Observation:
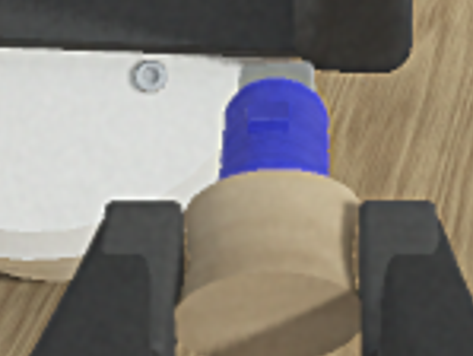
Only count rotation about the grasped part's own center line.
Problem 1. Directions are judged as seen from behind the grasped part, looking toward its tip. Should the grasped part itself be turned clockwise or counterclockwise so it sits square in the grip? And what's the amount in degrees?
4.9 degrees clockwise
